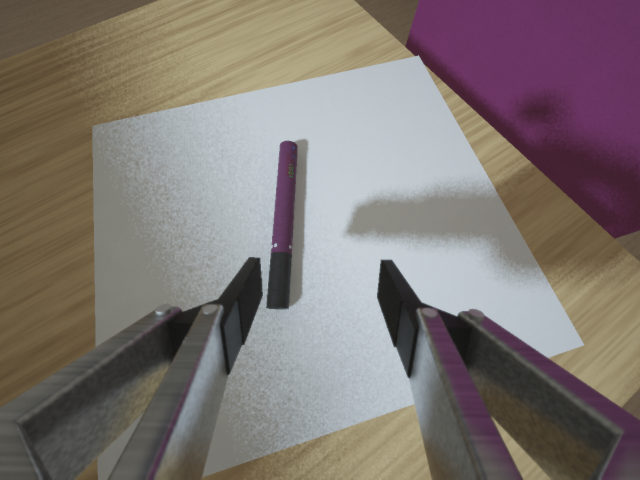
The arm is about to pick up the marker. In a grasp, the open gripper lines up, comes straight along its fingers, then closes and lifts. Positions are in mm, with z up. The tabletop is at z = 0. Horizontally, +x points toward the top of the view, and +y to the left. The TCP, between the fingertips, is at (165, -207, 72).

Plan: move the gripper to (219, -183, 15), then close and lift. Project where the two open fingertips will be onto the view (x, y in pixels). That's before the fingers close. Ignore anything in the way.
(250, 222) and (326, 223)

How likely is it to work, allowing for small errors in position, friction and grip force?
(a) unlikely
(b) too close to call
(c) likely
c
